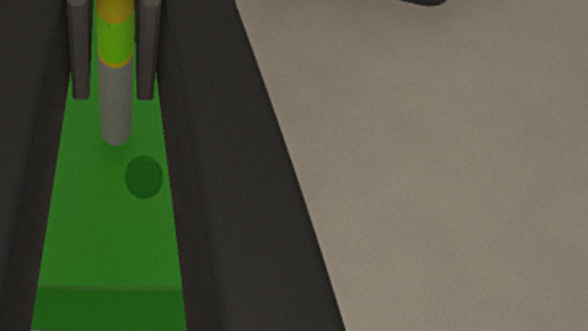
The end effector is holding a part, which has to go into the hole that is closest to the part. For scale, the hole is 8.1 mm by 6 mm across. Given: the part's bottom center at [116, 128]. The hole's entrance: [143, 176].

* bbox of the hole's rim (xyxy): [125, 155, 162, 198]
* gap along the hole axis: 2 mm
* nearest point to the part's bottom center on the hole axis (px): [144, 169]
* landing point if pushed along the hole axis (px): [116, 136]
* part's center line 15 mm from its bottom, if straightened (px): [117, 69]

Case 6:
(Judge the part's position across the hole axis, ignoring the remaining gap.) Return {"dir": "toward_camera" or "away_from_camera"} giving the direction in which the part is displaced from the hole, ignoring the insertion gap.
{"dir": "away_from_camera"}

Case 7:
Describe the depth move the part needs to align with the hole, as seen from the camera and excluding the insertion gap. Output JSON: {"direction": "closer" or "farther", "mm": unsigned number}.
{"direction": "closer", "mm": 8}

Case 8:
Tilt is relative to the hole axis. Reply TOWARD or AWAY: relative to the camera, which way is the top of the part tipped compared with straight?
TOWARD

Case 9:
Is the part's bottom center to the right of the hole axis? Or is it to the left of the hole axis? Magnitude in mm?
5 mm left

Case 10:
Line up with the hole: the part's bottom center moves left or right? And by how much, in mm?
5 mm right
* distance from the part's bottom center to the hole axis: 9 mm
